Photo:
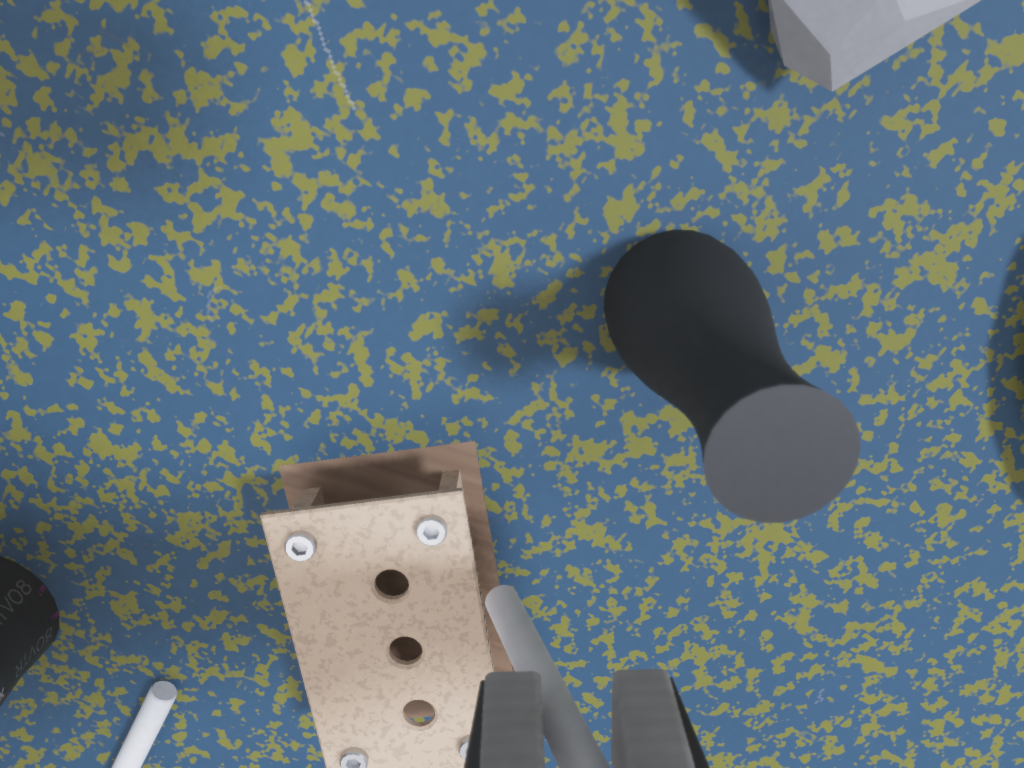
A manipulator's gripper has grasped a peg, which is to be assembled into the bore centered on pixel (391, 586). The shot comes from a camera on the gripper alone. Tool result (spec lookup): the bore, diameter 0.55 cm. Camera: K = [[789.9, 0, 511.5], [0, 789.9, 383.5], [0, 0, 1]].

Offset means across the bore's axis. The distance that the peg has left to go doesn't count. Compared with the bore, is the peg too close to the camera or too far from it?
Too close

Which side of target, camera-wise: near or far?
Near.

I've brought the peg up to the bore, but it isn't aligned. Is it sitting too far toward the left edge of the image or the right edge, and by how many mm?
The right edge, 17.2 mm

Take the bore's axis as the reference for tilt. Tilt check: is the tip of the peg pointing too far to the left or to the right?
left

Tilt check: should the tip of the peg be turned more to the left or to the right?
right
